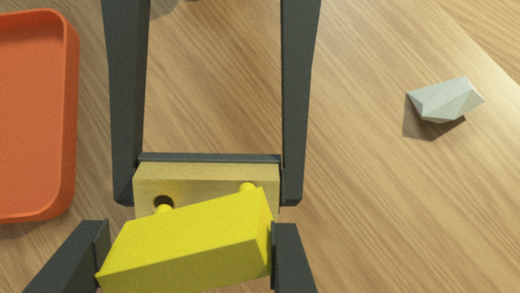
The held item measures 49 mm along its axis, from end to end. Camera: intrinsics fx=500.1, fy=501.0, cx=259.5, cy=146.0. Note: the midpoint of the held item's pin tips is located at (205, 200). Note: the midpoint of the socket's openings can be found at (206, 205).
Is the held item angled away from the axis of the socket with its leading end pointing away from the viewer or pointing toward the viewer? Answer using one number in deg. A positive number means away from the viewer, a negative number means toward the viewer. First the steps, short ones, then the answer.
If it were straight, the held item would be seen about 29° from end-on
It's seen about 30° from end-on
Its back end leans 30 - 29 = 1° away from the viewer, so its leading end points toward the viewer
So: -1
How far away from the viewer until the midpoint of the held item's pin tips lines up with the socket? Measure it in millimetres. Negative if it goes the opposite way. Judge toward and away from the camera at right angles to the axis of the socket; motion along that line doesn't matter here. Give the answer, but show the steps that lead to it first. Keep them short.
Leading end at (205, 200), socket at (206, 205)
Gap along the axis ≈ 1.3 mm
Pushed straight in, it lands at (206, 199)
Its miss has a component of 6.1 px toward the viewer
Scale that way ≈ 2.2 px/mm
Offset = 6.1 / 2.2 = 2.8 mm
So: +2.8
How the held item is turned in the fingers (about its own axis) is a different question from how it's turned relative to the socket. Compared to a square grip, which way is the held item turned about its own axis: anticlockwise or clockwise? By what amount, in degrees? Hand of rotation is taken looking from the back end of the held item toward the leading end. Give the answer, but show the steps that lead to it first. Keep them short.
Across its leading end, its midline runs from (157, 213) to (255, 187)
Square in the fingers, that would run from (153, 198) to (258, 203)
So it's rolled about 19° anticlockwise
So: anticlockwise, 19 degrees
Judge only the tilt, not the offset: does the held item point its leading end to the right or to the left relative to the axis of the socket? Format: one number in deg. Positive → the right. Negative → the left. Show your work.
Leading end at (205, 200)
30 mm back along its center line: (192, 242)
If it were straight, that would be at (197, 242)
The difference has a component of 5.1 px to the left
At about 2.93 px/mm, that's 5.1 / 2.93 = 1.7 mm
Its back end leans asin(1.7 / 30) = 3° that way, so its leading end points to the right
So: +3
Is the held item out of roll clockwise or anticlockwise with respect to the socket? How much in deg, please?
anticlockwise, 19 degrees
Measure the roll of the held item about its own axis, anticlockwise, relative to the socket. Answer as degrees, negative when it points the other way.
+19
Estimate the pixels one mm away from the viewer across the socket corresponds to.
2.2
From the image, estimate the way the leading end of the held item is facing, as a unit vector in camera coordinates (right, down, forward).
[0.05, -0.38, 0.92]
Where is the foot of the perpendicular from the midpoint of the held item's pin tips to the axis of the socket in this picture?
(206, 207)
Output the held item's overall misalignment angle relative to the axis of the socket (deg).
3 degrees
